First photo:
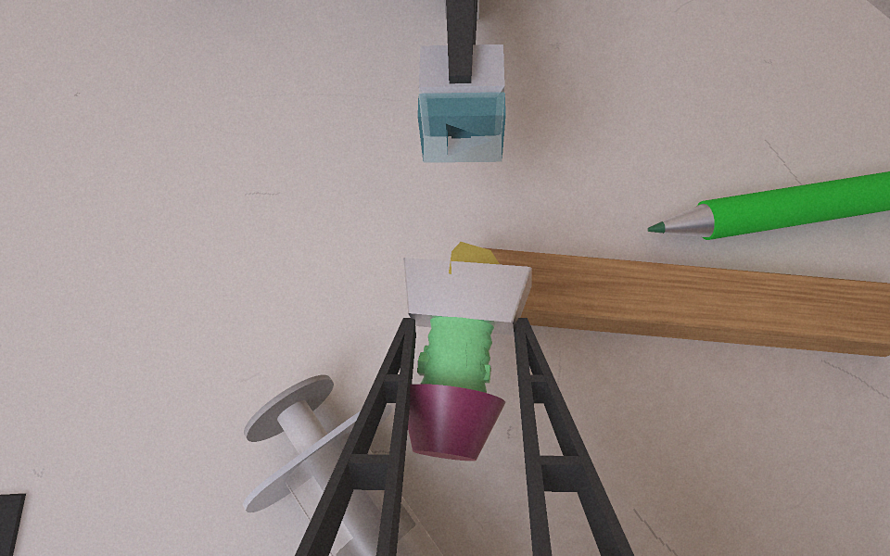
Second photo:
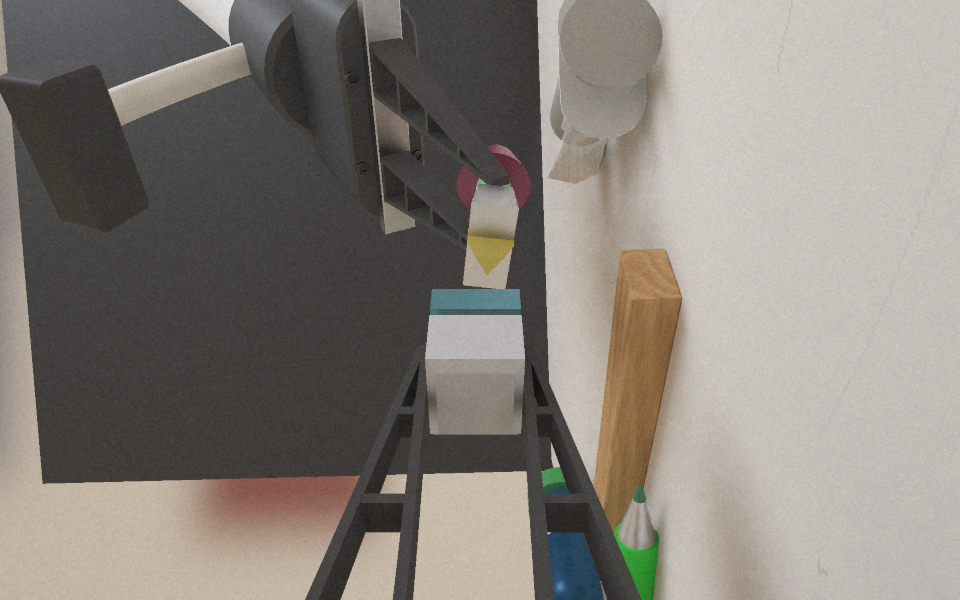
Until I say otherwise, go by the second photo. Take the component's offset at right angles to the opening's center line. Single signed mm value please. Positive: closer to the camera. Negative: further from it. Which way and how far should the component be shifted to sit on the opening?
2.3

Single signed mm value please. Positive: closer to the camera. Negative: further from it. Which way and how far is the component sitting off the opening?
-2.3

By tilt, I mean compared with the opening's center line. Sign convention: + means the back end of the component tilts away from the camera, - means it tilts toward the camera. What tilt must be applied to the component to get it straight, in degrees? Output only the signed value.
+7

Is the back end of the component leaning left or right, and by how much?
Right, 3°

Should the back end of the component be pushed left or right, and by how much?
Left, 3°

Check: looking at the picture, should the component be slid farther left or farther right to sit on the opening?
Farther left

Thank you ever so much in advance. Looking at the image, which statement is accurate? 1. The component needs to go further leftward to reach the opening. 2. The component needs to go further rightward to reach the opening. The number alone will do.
1

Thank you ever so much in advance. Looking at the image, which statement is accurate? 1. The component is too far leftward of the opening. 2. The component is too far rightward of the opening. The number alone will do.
2
